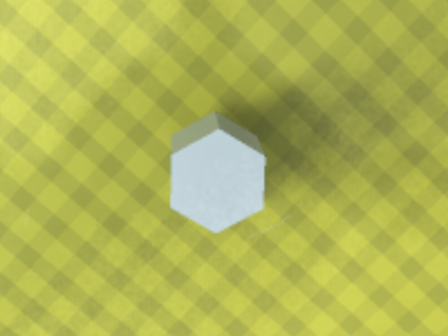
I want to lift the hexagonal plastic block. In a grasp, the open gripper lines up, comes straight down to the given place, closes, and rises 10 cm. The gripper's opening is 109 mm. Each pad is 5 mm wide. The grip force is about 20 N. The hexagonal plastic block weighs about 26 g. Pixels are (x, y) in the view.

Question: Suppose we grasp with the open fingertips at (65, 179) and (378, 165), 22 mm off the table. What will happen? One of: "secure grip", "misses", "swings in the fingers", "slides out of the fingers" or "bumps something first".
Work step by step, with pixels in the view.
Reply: Way in: clear.
The fingers overlap it by 12 mm from their tips.
Width at the pads: 31 mm
Once gripped, the pads press on it head-on.
Weight: about 26 g
Center of mass: (215, 170), 0 mm horizontally from the middle of where it's gripped
The pads can hold that.
Answer: secure grip
